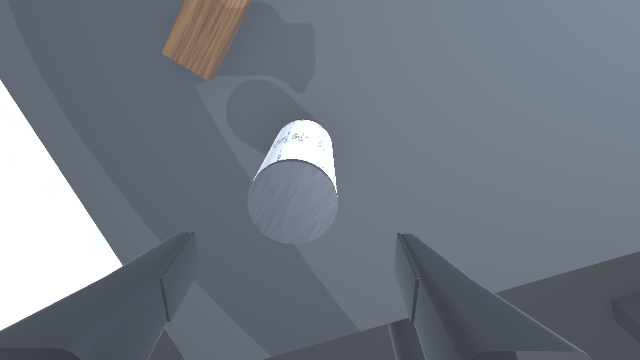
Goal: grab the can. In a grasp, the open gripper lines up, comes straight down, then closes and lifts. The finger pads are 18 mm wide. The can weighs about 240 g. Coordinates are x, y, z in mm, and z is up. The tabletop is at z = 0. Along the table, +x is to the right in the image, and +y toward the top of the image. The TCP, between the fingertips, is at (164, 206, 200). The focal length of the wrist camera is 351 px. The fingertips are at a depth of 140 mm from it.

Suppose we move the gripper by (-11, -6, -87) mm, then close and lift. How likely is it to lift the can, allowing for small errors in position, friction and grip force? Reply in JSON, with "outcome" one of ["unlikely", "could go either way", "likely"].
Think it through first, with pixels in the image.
Open fingertips: (226, 186) and (350, 186)
Their height above the table: 113 mm
Way in: clear.
The fingers overlap it by 21 mm from their tips.
Width at the pads: 53 mm
Once gripped, the pads press on it head-on.
Weight: about 240 g
Center of mass: (299, 168), 3 mm horizontally from the middle of where it's gripped
The pads can hold that.
Answer: {"outcome": "likely"}

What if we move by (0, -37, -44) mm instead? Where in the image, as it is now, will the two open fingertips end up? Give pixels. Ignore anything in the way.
(232, 266) and (374, 267)

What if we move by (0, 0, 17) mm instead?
(181, 276) and (404, 278)

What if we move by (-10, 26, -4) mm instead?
(168, 187) and (373, 188)

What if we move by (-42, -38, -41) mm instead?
(154, 272) and (298, 273)

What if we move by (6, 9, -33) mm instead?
(230, 198) and (395, 199)

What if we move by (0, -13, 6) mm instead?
(196, 287) and (395, 288)

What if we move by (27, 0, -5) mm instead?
(265, 245) and (457, 246)

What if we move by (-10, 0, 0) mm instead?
(173, 251) and (370, 252)
